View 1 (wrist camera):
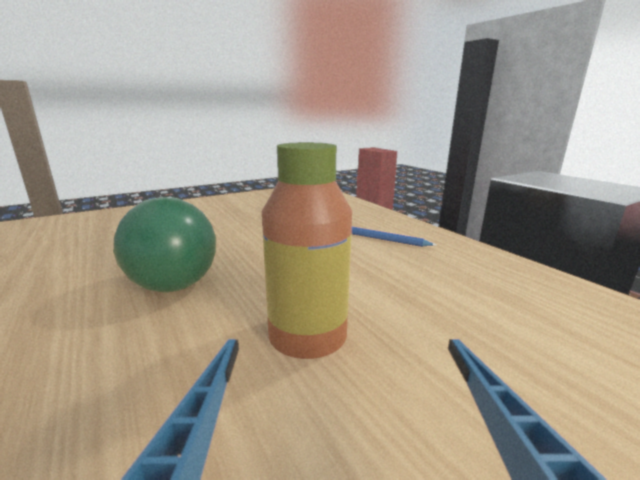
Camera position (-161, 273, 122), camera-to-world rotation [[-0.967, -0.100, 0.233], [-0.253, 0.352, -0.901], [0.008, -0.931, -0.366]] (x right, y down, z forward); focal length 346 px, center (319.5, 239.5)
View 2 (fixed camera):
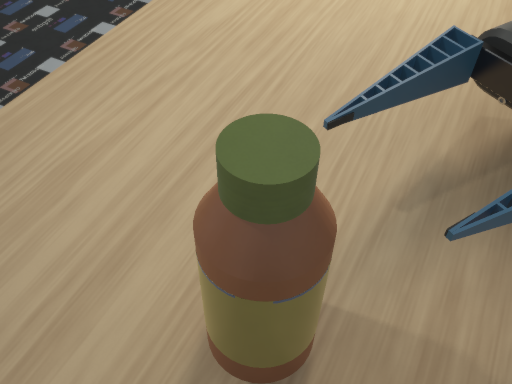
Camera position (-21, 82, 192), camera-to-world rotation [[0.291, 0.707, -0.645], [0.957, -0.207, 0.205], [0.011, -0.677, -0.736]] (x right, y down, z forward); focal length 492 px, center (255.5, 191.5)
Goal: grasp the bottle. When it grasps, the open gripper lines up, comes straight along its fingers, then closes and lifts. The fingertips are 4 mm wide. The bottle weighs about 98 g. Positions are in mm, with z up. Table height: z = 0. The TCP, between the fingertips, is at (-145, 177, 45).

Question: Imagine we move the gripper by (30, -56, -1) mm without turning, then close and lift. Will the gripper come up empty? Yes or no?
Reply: No
